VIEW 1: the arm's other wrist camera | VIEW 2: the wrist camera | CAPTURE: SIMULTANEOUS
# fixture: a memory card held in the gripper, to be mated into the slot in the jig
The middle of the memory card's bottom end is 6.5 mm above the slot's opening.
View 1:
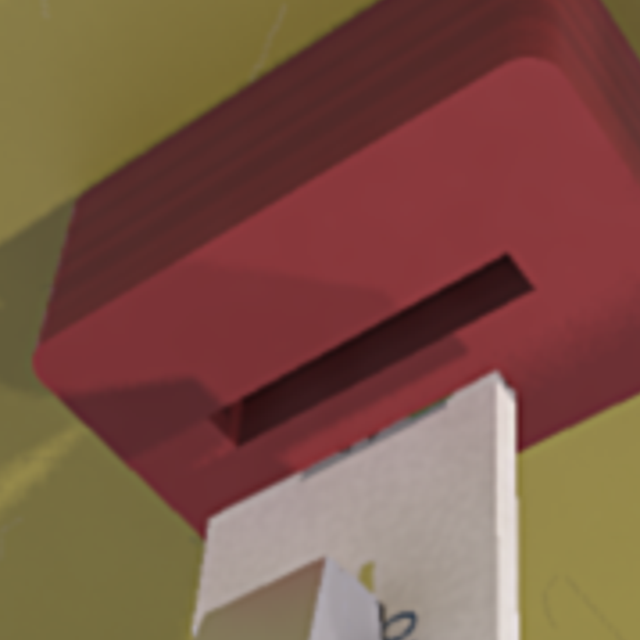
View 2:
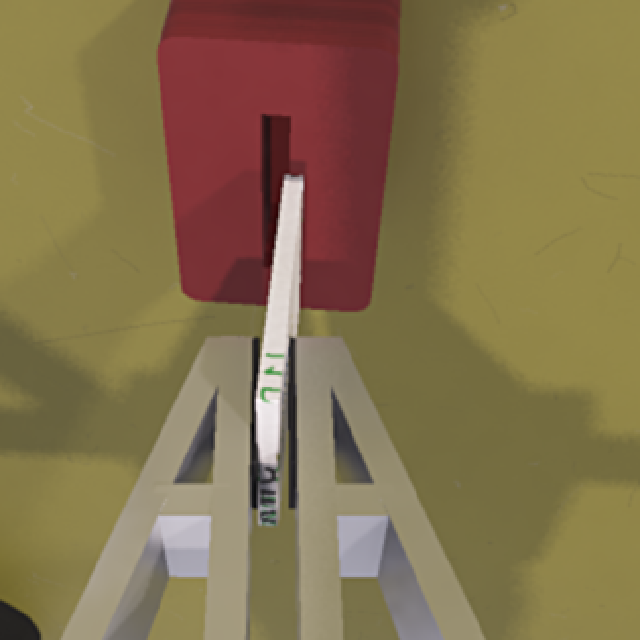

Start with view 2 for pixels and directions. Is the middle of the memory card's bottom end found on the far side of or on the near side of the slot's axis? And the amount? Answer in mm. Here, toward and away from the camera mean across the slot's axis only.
2 mm to the far side

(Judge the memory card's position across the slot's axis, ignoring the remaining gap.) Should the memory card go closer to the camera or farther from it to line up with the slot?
Closer

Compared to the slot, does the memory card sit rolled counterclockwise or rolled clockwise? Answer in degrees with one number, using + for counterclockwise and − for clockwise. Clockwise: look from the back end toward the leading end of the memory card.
0

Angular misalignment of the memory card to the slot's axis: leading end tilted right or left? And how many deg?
0 degrees

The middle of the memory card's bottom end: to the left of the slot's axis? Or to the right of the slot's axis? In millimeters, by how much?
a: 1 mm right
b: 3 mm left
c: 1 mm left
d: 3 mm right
d

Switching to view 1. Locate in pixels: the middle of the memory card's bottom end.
(355, 456)

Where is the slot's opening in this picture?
(364, 355)

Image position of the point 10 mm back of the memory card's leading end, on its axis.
(348, 560)

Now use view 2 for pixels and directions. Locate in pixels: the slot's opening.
(275, 197)

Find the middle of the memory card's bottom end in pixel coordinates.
(292, 249)

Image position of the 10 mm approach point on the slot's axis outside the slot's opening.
(267, 255)

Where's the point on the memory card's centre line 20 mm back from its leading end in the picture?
(278, 377)

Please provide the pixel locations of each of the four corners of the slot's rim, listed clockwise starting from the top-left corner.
(260, 114), (291, 115), (288, 269), (262, 267)

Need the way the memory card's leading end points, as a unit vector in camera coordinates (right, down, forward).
[0.09, -0.79, 0.61]

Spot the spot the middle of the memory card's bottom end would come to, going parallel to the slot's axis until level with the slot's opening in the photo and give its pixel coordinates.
(296, 212)

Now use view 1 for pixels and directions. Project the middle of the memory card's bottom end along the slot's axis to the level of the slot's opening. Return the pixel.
(360, 394)

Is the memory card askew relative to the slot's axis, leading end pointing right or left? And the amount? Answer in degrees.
0 degrees
